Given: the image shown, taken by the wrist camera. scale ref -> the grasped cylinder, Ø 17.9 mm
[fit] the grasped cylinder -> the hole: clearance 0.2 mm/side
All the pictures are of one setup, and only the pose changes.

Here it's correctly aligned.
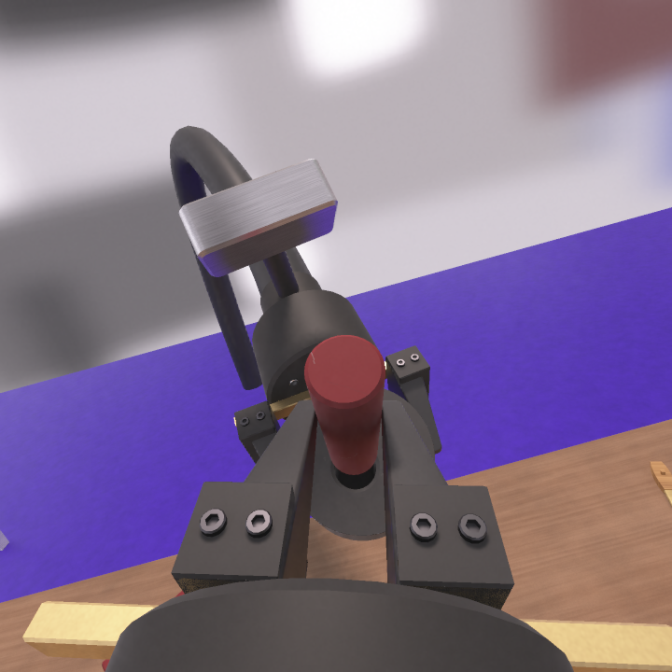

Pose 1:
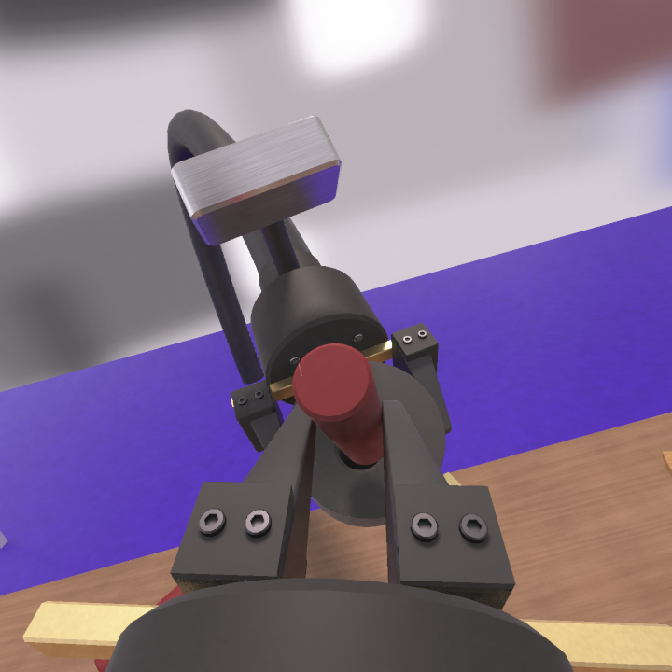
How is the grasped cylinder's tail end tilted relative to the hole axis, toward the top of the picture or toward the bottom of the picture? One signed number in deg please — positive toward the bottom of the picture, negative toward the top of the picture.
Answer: 4.9
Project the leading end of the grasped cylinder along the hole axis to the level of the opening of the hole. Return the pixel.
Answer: (365, 448)
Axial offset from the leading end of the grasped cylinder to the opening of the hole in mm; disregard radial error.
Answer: Hard to tell from nearly end-on: probably 5 to 23 mm. A look from the side would settle it.

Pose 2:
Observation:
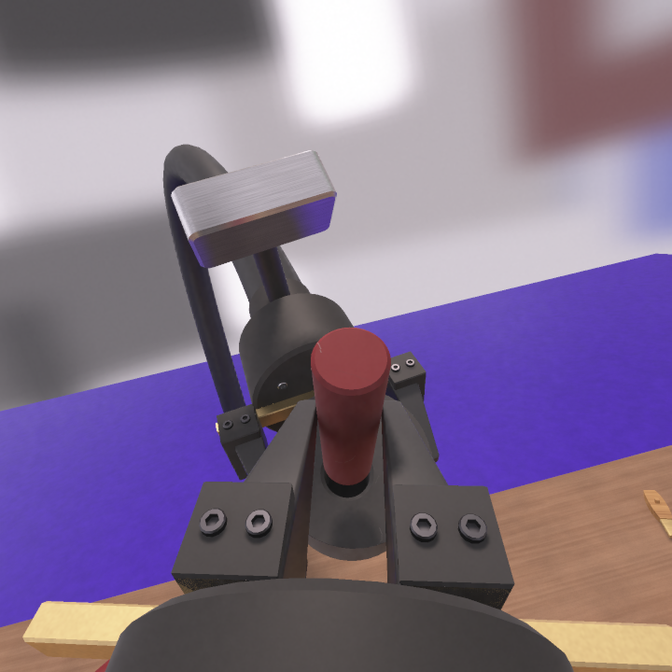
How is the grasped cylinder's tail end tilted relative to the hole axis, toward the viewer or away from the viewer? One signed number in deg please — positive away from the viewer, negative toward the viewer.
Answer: 0.0
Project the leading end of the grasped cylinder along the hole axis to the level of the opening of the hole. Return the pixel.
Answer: (347, 472)
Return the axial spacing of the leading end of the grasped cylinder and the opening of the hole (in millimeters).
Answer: 14.7 mm
